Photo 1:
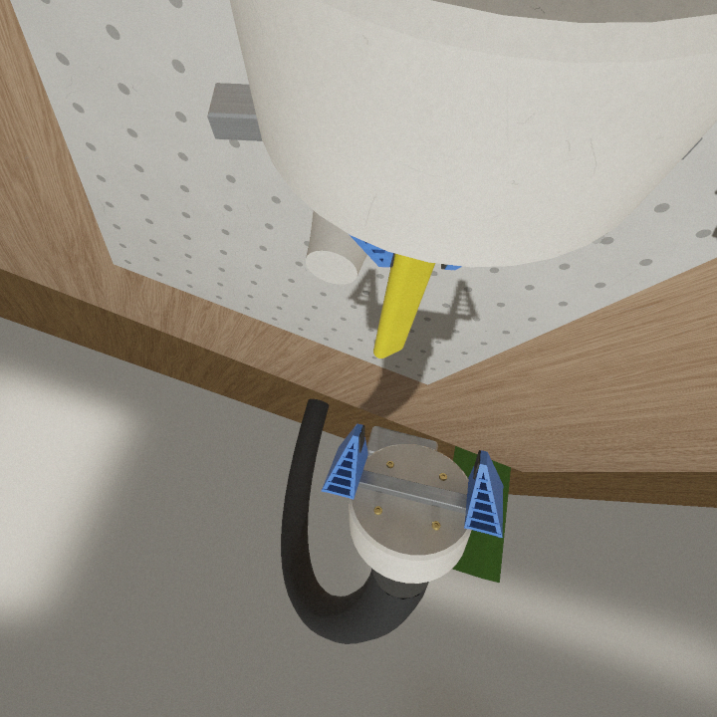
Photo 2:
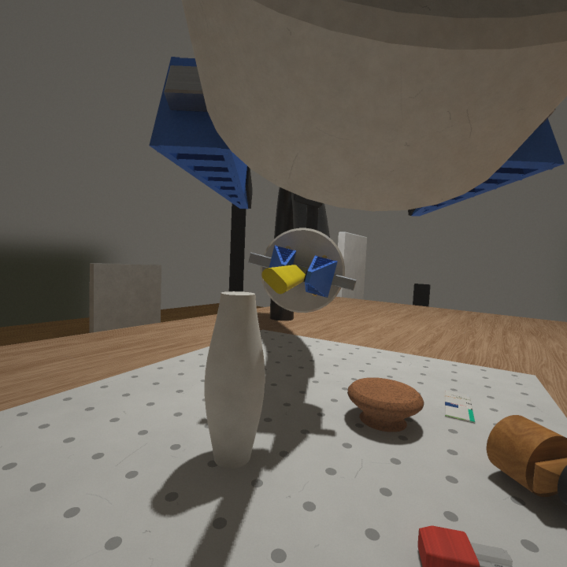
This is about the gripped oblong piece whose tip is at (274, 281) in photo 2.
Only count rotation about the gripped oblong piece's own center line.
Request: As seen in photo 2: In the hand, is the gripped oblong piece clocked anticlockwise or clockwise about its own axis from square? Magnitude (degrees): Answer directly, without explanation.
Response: Clockwise, 30 deg
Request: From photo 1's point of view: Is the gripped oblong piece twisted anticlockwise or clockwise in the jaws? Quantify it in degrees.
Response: Anticlockwise, 30 deg
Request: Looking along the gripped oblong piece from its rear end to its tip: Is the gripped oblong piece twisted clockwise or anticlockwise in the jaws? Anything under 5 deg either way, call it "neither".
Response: Anticlockwise
